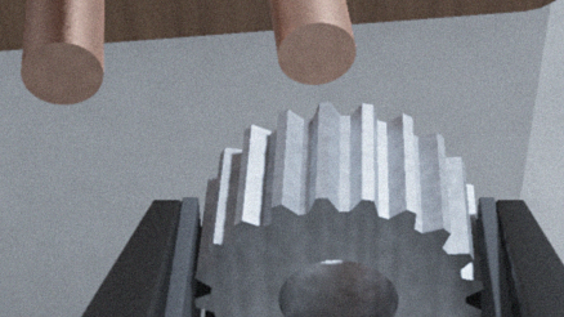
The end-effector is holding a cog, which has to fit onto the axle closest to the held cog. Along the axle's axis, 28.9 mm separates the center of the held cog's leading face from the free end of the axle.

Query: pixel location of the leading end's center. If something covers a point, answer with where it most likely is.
(340, 205)
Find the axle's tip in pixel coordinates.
(317, 54)
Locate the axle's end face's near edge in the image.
(311, 23)
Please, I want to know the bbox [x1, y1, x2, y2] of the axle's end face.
[277, 22, 356, 85]
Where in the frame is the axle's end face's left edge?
(278, 61)
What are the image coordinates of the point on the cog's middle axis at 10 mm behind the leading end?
(338, 266)
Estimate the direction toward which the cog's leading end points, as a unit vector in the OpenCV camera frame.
[0.01, -0.68, 0.73]
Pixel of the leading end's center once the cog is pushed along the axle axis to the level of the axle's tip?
(312, 56)
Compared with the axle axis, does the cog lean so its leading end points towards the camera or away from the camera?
away
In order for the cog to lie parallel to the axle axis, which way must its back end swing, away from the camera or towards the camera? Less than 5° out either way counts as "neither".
neither
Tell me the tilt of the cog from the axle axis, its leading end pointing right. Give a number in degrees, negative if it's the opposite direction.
+8
